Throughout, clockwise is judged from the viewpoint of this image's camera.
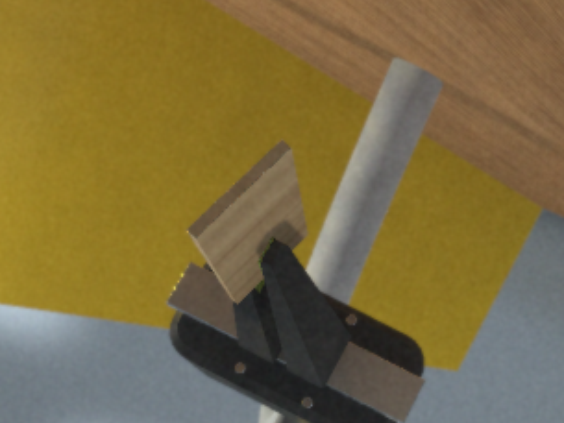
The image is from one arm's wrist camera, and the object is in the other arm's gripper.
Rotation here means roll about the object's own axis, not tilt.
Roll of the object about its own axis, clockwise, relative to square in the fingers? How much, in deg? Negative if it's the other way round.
16
